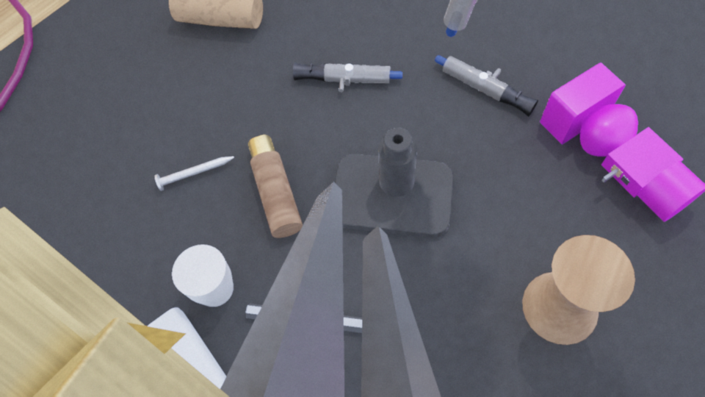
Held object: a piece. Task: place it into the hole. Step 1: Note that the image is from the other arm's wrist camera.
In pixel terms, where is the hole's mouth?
(397, 139)
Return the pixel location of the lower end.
(450, 33)
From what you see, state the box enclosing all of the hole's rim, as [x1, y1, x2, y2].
[392, 134, 403, 143]
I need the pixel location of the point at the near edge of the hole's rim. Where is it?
(397, 143)
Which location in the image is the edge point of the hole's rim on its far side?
(398, 134)
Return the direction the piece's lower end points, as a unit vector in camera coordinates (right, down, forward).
[-0.12, 0.45, 0.89]
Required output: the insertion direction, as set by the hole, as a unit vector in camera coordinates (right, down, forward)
[0.06, 0.45, 0.89]
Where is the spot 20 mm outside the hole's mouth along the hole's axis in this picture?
(398, 108)
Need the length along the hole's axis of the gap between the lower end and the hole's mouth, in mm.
30.0 mm
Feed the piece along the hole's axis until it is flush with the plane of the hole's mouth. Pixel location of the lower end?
(443, 87)
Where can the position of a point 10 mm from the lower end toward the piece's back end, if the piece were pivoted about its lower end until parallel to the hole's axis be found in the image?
(453, 12)
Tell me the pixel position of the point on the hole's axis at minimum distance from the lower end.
(399, 90)
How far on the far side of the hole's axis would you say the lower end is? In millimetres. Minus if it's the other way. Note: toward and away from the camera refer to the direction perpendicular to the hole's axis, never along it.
24.9
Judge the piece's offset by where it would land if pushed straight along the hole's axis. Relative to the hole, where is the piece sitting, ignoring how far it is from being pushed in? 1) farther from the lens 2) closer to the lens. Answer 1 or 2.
1
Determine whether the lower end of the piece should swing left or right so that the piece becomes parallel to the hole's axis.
Right
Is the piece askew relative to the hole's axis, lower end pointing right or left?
Left
